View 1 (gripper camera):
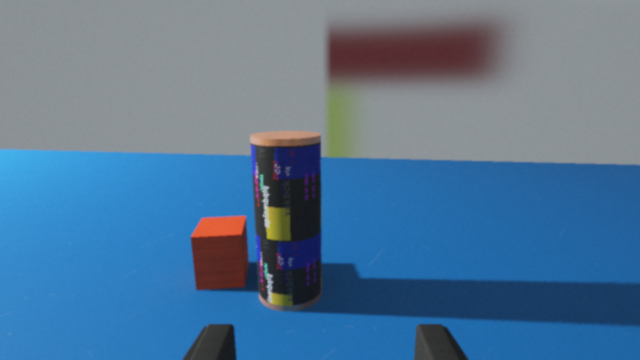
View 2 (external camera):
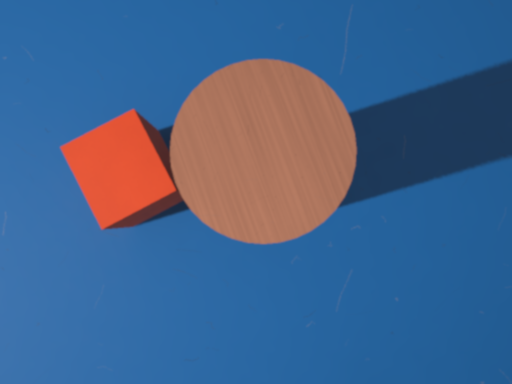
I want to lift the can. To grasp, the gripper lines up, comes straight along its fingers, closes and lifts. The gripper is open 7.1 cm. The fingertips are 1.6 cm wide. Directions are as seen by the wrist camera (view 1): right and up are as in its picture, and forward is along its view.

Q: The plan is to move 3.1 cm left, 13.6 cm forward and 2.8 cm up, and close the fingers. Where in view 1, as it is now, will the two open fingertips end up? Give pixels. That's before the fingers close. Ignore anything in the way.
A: (239, 226) and (328, 226)

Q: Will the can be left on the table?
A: No

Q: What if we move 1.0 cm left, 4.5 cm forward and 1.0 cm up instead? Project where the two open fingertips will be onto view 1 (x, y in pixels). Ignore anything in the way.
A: (237, 285) and (372, 285)

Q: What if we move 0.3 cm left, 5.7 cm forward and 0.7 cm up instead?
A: (254, 283) and (380, 283)

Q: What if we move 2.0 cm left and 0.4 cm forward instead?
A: (190, 339) and (363, 339)
